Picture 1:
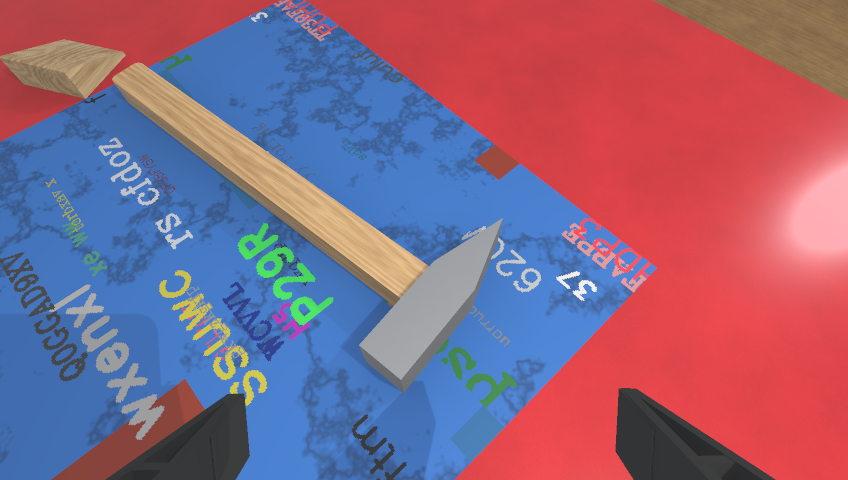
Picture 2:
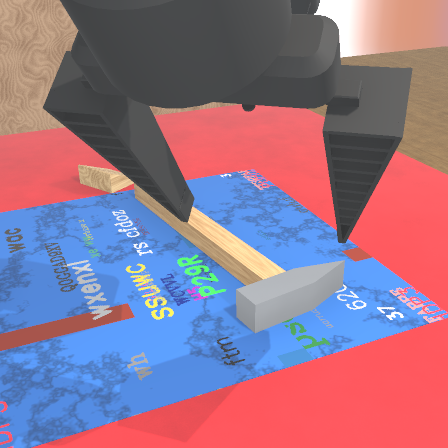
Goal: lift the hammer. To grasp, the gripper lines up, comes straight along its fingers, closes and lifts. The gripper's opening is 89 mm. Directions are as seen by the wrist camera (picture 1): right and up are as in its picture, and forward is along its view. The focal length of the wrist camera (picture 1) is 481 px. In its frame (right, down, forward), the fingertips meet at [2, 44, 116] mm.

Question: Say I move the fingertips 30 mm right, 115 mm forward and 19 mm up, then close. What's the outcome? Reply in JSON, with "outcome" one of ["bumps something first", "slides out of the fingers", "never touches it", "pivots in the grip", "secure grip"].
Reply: {"outcome": "bumps something first"}

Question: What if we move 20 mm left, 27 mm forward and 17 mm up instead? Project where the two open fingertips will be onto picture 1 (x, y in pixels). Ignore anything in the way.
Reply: [213, 331] and [513, 327]

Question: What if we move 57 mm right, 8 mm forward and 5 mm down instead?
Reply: [481, 431] and [828, 427]

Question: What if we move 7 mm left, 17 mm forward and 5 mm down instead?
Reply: [244, 417] and [565, 413]
